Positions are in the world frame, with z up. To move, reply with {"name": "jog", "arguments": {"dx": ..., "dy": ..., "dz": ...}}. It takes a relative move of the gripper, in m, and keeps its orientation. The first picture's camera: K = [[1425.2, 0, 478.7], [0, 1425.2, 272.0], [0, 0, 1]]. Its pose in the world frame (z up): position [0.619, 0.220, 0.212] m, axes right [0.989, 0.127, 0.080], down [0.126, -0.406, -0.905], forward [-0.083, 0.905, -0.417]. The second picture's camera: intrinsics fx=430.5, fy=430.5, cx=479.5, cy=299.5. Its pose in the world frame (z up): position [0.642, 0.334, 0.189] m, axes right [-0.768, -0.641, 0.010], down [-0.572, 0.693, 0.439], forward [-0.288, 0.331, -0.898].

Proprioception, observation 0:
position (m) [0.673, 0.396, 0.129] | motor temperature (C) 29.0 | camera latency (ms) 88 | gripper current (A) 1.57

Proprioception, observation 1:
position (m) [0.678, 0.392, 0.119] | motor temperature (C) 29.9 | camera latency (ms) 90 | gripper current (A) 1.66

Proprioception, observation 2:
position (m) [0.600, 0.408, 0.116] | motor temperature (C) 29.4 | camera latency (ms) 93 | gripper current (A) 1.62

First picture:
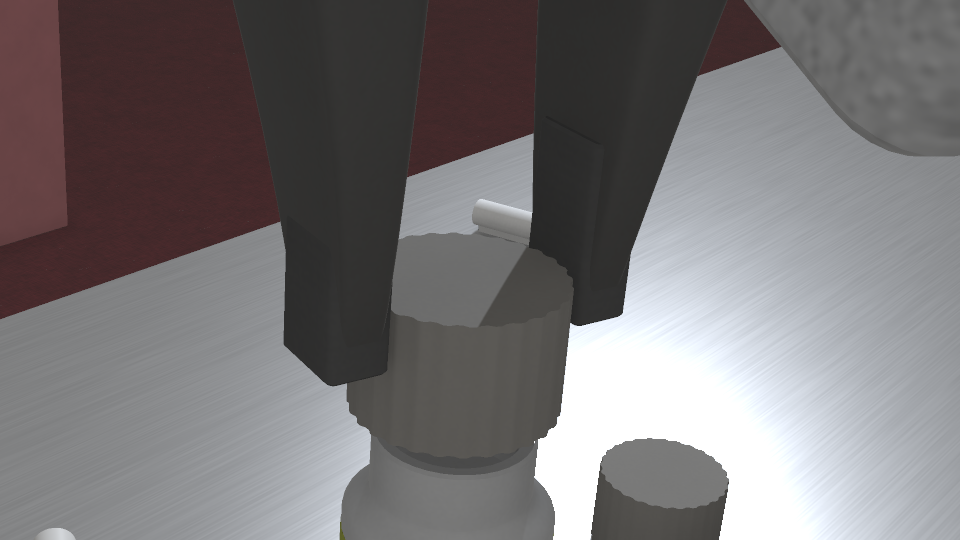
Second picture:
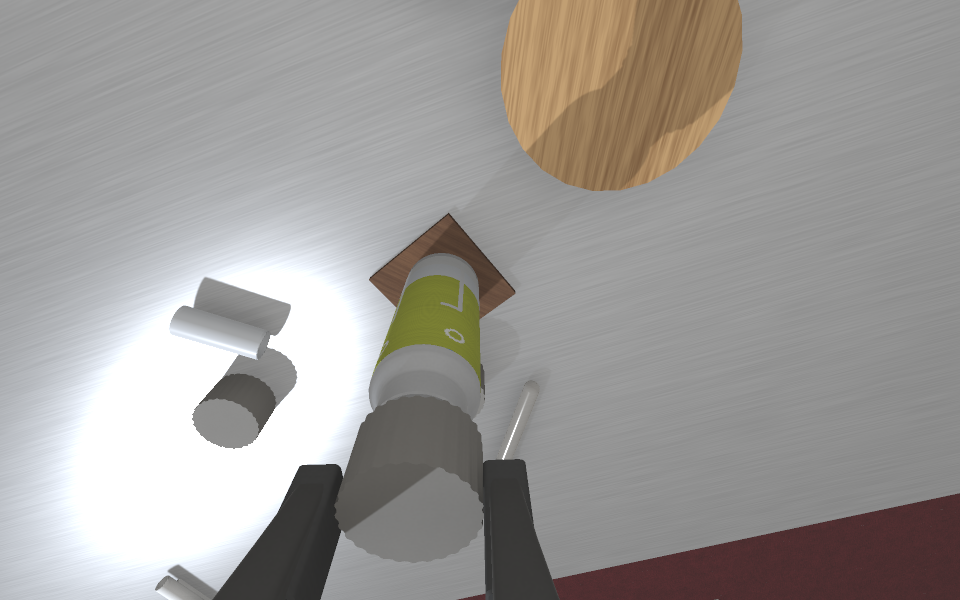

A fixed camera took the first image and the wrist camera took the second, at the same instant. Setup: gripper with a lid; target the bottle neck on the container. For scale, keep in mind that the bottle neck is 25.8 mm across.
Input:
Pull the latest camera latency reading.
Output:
93 ms

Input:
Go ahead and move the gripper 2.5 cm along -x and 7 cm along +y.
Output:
{"name": "jog", "arguments": {"dx": -0.025, "dy": 0.070, "dz": 0.000}}
